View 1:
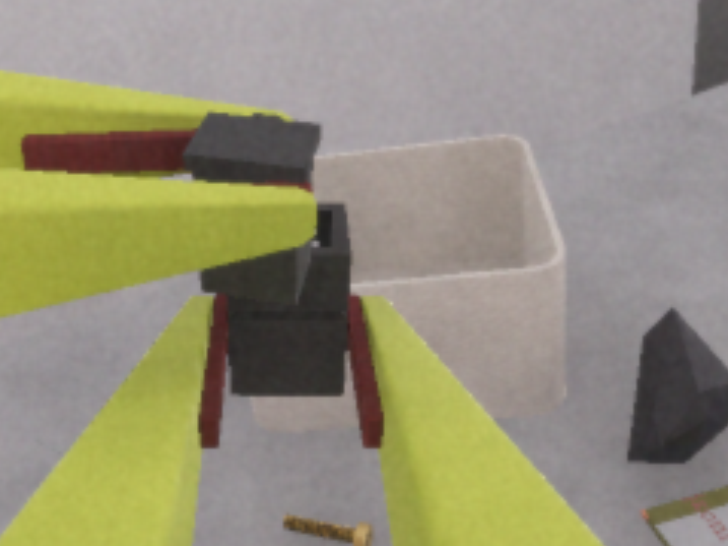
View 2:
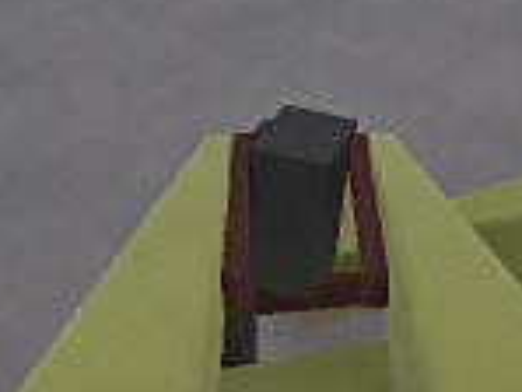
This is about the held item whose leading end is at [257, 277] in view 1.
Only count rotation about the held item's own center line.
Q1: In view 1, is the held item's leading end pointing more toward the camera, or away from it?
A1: Away

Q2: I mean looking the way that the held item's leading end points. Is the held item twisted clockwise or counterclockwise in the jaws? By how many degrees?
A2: Clockwise, 18 degrees
